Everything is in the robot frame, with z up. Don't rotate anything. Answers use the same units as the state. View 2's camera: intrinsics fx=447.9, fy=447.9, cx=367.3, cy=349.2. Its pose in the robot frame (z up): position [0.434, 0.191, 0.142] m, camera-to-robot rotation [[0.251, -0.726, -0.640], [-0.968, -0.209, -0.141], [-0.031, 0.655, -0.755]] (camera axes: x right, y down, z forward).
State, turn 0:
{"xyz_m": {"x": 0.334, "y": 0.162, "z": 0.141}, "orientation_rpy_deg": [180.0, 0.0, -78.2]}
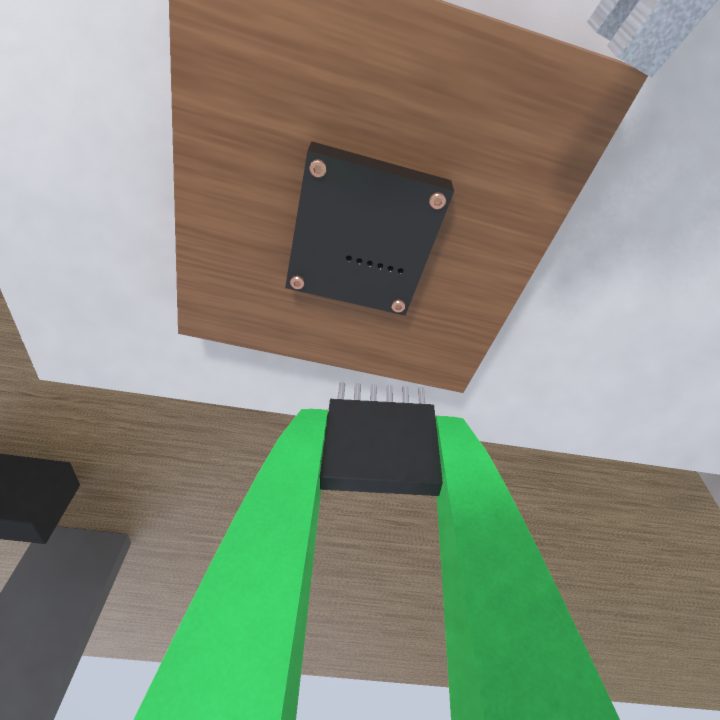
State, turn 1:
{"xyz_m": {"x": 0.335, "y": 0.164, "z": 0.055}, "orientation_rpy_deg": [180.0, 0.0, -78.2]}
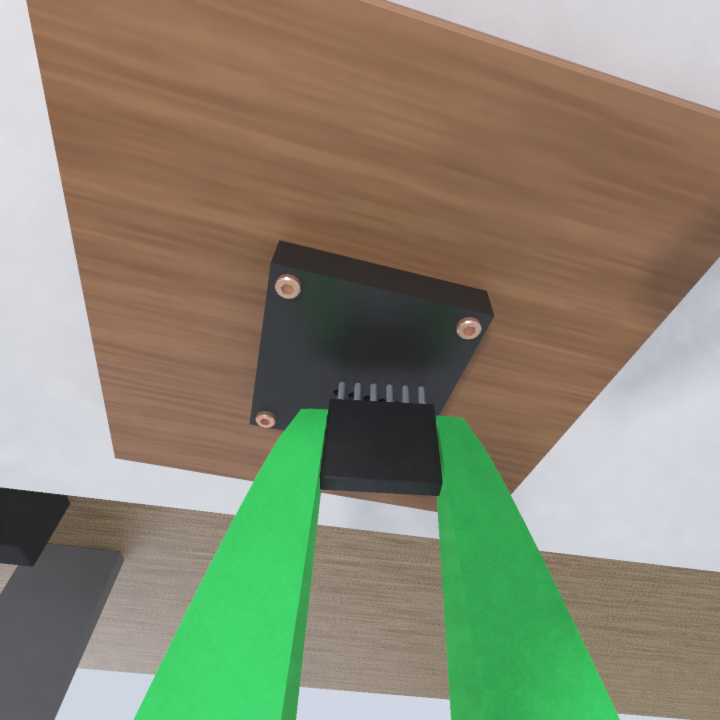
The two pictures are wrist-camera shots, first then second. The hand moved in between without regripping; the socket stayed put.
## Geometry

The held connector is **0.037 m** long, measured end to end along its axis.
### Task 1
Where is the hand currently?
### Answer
{"x": 0.335, "y": 0.164, "z": 0.055}
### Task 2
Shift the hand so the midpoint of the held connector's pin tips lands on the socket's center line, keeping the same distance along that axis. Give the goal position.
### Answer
{"x": 0.328, "y": 0.164, "z": 0.055}
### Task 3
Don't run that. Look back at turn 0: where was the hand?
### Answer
{"x": 0.334, "y": 0.162, "z": 0.141}
